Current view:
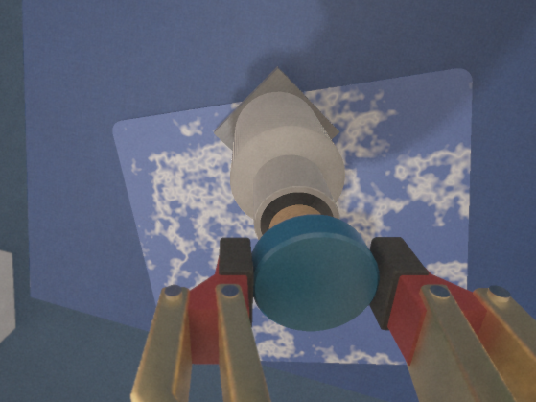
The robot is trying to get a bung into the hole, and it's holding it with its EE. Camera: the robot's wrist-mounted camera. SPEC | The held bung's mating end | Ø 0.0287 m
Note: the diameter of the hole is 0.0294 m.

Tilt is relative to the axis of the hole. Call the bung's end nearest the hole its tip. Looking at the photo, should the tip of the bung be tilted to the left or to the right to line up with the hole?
To the right.
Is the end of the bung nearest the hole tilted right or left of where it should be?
left
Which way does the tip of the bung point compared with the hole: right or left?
Left
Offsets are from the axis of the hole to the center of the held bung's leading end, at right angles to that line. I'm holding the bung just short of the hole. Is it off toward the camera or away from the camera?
It's off away from the camera.
